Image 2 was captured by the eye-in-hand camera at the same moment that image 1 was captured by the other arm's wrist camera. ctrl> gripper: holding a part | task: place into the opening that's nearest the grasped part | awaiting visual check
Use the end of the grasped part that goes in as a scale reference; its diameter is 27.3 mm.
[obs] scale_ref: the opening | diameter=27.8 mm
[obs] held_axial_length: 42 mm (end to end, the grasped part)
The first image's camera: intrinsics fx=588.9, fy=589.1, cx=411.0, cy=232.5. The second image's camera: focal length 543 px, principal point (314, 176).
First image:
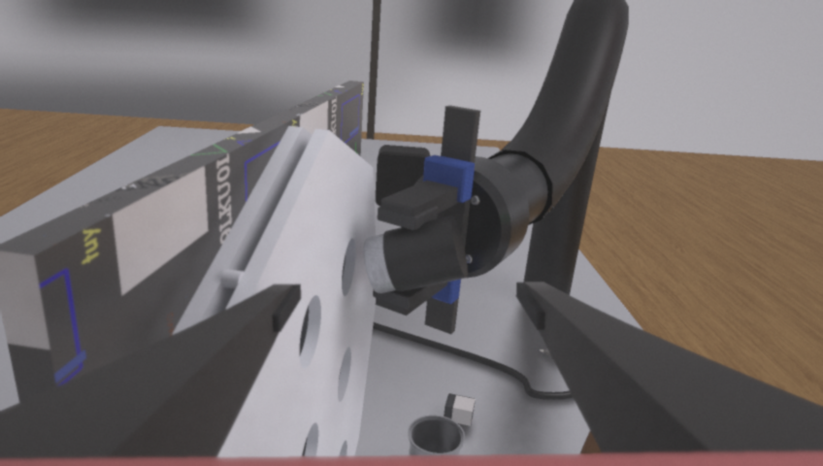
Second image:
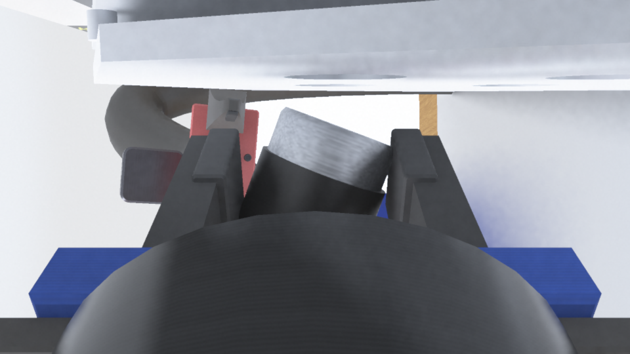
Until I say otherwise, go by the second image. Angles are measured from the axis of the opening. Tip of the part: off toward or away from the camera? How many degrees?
Away, 2.1°

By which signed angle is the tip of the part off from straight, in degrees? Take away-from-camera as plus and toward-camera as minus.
+2.1°

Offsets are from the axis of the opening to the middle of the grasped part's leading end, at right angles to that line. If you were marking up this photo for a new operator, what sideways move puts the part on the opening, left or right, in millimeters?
Right, 1.0 mm

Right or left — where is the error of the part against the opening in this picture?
Left

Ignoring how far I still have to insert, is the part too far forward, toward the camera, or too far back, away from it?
It's too far forward.

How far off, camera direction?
2.8 mm too close to the camera.

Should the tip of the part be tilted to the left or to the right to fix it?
The tip should be tilted to the left.
